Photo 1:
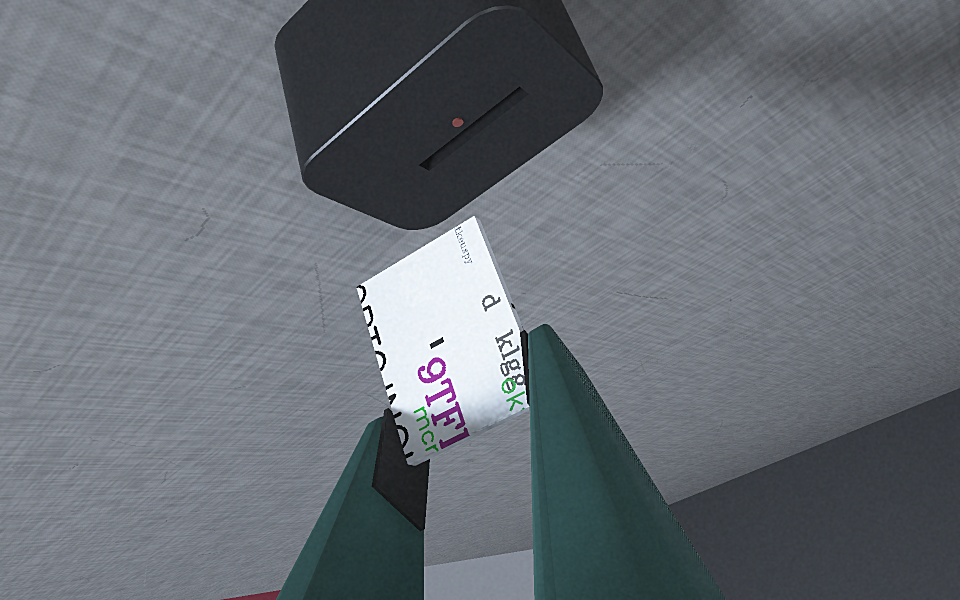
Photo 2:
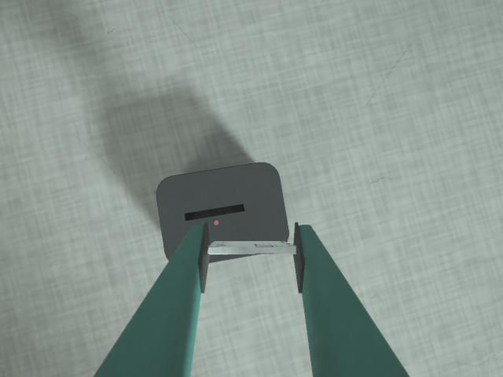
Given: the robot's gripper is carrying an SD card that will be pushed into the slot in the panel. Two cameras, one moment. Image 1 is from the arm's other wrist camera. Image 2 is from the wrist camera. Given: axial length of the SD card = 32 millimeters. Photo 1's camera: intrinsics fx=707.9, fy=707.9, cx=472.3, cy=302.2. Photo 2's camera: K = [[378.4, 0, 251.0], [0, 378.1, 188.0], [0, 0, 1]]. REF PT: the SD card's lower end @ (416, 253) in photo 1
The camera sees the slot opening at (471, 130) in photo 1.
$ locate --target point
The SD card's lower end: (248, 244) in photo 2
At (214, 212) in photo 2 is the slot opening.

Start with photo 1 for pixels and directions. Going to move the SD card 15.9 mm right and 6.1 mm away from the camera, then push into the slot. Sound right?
No. Swing the SD card's tail end 3° left, pivoting on its leading end. Turn it 9° counterclockwise, as seen from its tail end. Then make that move, and push it straight in.
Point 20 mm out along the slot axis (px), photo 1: (502, 216)
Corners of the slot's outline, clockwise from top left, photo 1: (418, 165), (519, 86), (529, 94), (429, 170)
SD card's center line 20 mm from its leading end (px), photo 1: (453, 360)
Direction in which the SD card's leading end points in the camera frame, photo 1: [-0.31, -0.85, 0.43]
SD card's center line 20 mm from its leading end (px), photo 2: (250, 247)
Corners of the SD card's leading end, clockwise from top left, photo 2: (214, 241), (282, 240), (282, 246), (214, 247)
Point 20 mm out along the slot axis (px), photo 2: (213, 211)
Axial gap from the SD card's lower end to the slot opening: 25.5 mm
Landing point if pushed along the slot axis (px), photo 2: (244, 239)
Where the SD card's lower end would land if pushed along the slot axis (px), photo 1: (383, 136)
